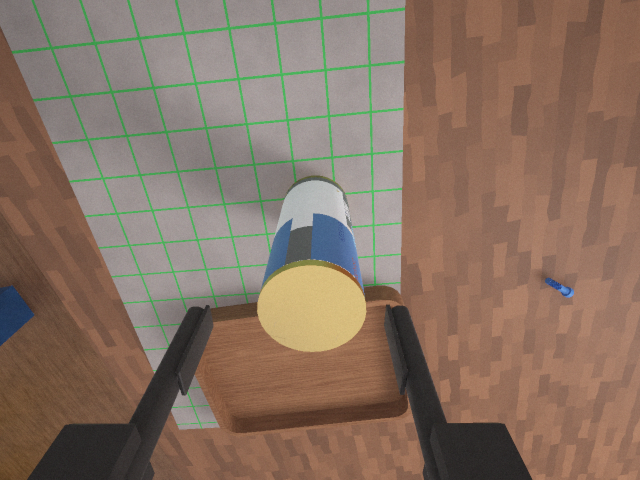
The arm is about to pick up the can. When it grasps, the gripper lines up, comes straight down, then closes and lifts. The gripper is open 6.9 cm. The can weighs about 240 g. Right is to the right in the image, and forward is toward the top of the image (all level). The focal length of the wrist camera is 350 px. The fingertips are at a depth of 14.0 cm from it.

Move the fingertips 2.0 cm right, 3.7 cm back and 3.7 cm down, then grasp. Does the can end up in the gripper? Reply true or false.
false

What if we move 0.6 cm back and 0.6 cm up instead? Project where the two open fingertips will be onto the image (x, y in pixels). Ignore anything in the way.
(210, 337) and (385, 336)

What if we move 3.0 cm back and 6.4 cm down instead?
(248, 285) and (363, 284)

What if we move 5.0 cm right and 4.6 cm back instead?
(335, 394) and (485, 393)

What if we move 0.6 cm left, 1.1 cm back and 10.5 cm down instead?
(248, 226) and (349, 226)

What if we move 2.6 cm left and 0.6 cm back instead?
(151, 327) and (320, 326)

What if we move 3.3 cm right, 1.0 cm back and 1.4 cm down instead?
(298, 311) and (452, 311)

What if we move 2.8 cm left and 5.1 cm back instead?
(166, 400) and (314, 399)

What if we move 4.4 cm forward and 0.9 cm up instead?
(184, 224) and (401, 223)
